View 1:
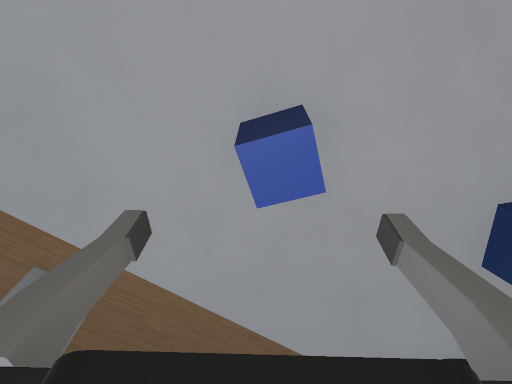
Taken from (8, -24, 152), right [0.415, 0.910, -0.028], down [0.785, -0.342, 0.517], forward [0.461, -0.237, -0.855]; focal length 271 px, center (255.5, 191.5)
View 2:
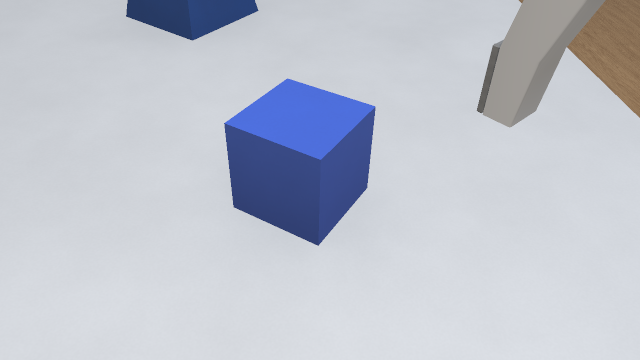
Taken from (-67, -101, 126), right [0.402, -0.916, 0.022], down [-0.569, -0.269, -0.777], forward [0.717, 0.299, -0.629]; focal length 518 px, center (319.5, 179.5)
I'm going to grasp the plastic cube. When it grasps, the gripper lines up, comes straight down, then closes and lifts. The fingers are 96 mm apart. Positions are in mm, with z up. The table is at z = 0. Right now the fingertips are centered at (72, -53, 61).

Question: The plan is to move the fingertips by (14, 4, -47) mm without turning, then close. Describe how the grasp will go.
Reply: A finger catches its edge, and pushes it aside.

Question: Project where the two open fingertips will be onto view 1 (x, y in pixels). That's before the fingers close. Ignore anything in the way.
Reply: (199, 188) and (362, 189)

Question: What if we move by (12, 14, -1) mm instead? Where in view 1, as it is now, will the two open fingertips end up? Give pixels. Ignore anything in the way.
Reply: (192, 229) and (417, 232)

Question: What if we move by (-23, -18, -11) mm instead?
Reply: (93, 180) and (316, 182)

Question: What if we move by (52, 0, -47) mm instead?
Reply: (222, 236) and (369, 238)

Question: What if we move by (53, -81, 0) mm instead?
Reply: (90, 331) and (254, 335)
